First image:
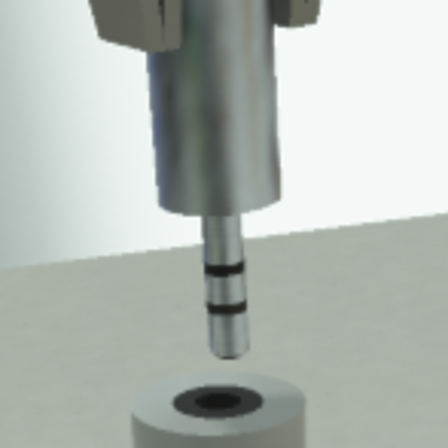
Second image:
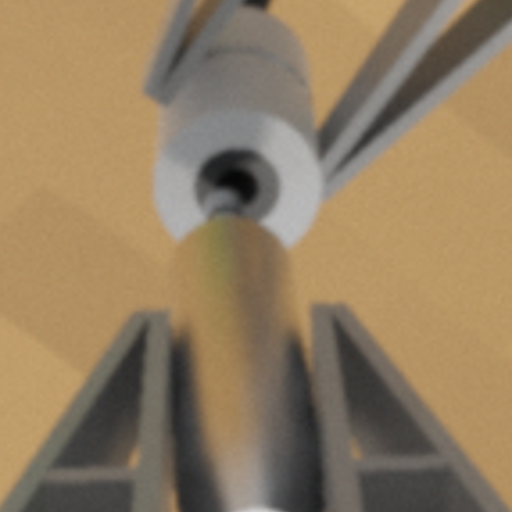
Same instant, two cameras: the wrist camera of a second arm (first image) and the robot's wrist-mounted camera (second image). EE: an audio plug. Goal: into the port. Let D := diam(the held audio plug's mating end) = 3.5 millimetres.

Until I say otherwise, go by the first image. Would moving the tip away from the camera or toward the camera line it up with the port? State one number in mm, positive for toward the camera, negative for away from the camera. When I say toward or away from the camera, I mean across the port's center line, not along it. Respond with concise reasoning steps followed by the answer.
The first image: tip at (230, 354), port at (218, 401)
The second image: tip at (223, 204), port at (237, 187)
Let g be the gap along the axis, d the offset away from the first image's camera, and s the offset to the right in the first image
s ≈ 1.2 mm
In the first image it looks 4.1 mm out along the axis: 0.93 g + 0.36 d = 4.1
In the second image it looks 1.5 mm out along the axis: 0.41 g + 0.76 d - 0.51 s = 1.5
Solving: g = 4.2 mm, d = 0.5 mm
=> +0.5
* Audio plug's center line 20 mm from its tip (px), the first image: (215, 128)
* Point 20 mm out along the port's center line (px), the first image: (211, 177)
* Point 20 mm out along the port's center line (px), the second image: (238, 285)
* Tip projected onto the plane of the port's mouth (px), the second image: (223, 185)
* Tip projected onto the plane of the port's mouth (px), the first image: (231, 399)
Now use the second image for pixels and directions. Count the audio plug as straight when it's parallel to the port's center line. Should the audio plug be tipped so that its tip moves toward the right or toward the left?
Its tip should move toward the right.
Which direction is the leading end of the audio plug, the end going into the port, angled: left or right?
left
